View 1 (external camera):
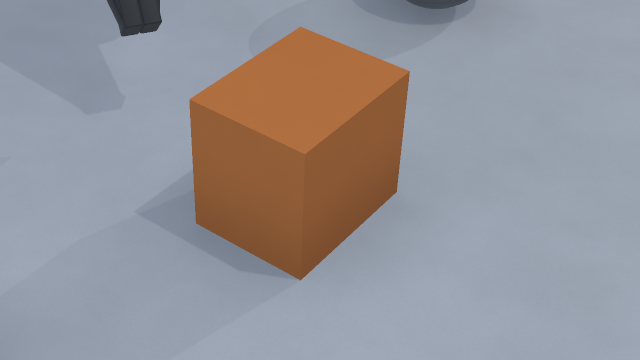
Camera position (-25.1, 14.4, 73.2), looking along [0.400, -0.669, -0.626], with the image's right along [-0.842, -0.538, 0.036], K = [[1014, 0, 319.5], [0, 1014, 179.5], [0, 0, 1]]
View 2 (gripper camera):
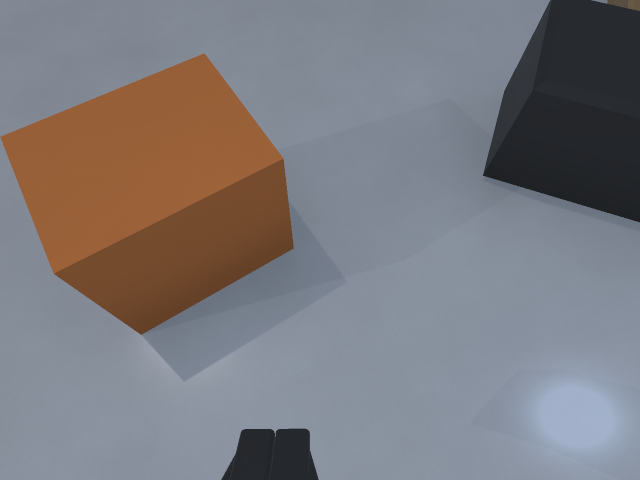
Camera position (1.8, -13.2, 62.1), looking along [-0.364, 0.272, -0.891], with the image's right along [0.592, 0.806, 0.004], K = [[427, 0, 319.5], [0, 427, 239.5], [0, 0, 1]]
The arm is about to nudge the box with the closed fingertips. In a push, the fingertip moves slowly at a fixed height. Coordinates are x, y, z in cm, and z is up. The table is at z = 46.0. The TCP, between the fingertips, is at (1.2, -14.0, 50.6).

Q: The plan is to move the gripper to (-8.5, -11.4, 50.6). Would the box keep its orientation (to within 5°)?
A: No.
